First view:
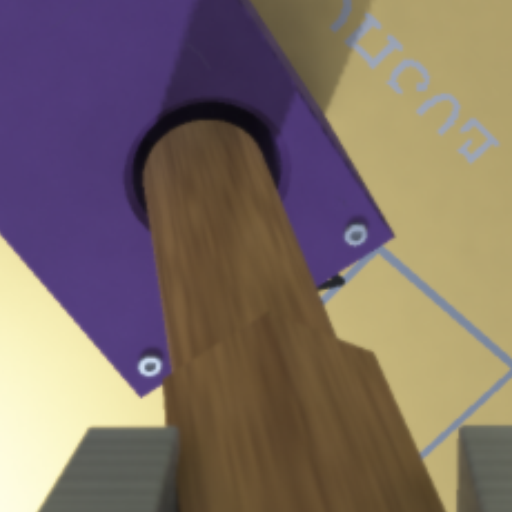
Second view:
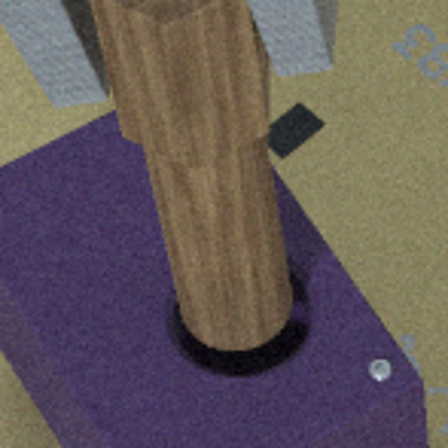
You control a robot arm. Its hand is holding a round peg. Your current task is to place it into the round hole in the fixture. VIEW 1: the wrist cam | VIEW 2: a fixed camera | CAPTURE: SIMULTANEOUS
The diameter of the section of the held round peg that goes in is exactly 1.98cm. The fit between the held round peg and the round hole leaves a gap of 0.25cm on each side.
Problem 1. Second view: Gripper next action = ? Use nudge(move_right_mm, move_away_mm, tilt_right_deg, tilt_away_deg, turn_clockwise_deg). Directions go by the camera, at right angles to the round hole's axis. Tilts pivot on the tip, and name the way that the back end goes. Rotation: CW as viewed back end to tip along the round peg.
nudge(0.7, -0.8, 0, 0, 0)
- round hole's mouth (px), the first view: (208, 175)
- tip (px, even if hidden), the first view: (204, 172)
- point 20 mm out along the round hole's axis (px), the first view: (224, 230)
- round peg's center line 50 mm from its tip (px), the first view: (249, 337)
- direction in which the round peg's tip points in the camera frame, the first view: [-0.20, -0.35, 0.91]
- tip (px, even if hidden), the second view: (237, 307)
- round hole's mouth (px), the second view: (242, 310)
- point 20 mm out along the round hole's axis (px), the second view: (231, 253)
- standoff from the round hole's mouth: 0.2 mm
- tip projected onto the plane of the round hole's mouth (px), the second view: (237, 307)
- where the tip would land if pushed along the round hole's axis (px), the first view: (203, 172)
